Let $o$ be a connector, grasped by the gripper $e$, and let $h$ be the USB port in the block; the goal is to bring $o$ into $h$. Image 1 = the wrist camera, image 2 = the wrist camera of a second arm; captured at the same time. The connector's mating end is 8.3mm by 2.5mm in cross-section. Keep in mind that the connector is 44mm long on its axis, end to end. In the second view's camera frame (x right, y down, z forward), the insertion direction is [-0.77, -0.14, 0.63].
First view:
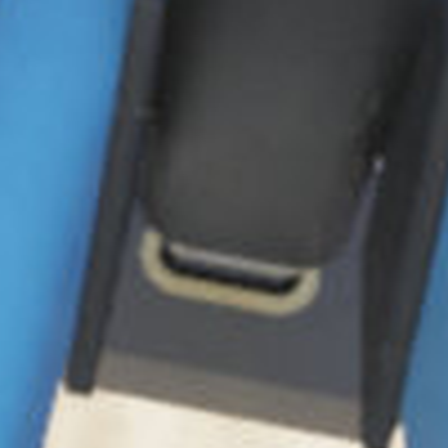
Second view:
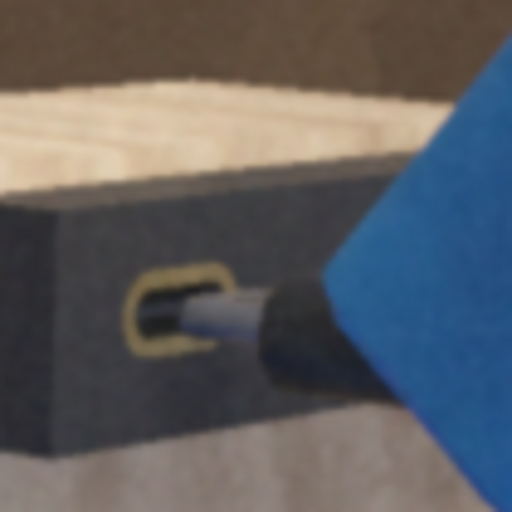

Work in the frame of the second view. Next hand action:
It's lined up and straight, so slide it straight in.
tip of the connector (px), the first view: (234, 247)
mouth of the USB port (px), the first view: (230, 263)
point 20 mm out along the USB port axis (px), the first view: (264, 132)
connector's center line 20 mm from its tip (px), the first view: (270, 111)
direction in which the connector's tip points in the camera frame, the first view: [-0.06, 0.55, 0.83]
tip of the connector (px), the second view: (221, 313)
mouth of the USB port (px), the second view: (180, 310)
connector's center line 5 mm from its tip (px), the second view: (289, 322)
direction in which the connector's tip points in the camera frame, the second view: [-0.77, -0.14, 0.63]
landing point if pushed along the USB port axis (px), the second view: (180, 307)
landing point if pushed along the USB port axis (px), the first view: (229, 265)
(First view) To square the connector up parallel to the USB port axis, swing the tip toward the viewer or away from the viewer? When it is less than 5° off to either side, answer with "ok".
ok
